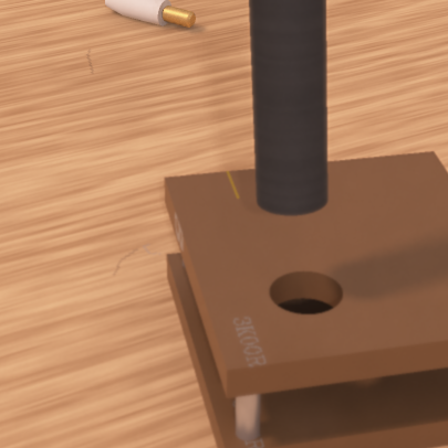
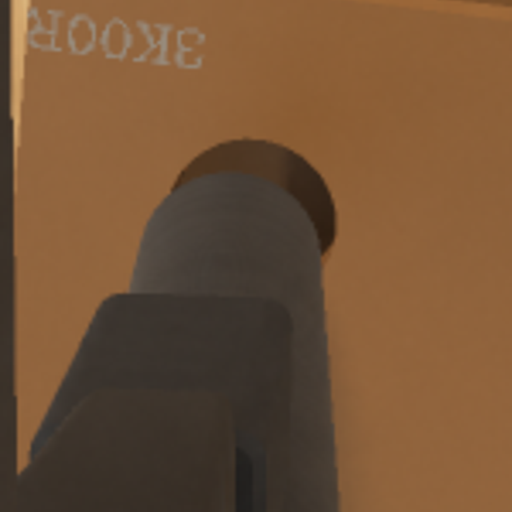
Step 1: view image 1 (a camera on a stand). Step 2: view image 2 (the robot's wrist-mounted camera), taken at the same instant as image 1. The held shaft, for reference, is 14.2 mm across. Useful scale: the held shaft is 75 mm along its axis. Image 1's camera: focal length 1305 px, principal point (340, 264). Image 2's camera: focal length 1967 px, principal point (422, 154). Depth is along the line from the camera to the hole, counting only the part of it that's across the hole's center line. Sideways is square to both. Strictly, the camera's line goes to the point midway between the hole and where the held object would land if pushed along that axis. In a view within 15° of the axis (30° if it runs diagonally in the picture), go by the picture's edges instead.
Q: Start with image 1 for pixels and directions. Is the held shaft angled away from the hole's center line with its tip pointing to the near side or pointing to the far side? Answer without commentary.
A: near side
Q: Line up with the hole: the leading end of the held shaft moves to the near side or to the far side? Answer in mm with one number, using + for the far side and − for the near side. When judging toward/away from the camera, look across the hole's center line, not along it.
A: 0.0
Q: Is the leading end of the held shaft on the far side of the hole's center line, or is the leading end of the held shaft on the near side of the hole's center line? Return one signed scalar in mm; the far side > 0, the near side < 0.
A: 0.0
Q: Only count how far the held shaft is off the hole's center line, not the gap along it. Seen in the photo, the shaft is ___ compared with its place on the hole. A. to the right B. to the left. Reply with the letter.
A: B
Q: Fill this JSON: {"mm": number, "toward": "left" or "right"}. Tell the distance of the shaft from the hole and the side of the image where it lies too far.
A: {"mm": 3.6, "toward": "left"}
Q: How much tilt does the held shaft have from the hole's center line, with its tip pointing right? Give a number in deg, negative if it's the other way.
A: +3
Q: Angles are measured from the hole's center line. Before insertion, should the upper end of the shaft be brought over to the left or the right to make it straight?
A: right
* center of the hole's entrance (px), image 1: (306, 292)
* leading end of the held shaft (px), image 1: (292, 199)
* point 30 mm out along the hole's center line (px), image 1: (311, 168)
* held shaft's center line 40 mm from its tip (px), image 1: (287, 4)
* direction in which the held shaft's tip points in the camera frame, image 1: [0.00, 0.88, 0.48]
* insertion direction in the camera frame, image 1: [-0.05, 0.82, 0.57]
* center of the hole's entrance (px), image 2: (251, 222)
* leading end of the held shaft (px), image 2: (230, 260)
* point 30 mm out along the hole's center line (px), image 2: (200, 330)
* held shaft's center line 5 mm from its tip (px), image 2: (228, 278)
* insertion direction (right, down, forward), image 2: [0.04, -0.24, 0.97]
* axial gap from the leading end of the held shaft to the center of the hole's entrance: 22.7 mm
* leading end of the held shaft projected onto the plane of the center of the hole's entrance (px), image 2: (265, 186)
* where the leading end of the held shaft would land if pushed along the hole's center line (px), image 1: (288, 291)
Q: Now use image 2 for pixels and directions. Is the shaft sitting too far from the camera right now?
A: No
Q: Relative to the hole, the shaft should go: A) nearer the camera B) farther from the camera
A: B
